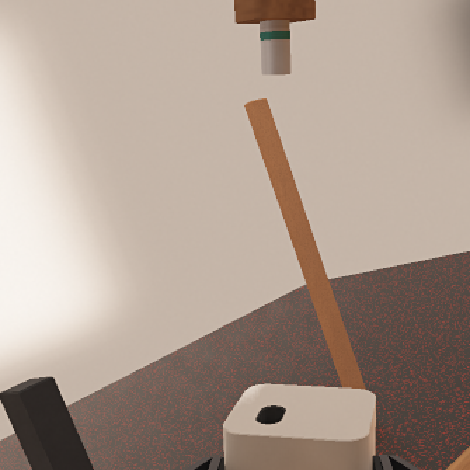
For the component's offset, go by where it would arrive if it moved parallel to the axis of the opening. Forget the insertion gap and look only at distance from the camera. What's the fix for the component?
Move it away from the camera.
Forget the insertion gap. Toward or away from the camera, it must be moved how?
Away from the camera
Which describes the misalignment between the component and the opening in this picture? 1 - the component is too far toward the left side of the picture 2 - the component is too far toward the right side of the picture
2
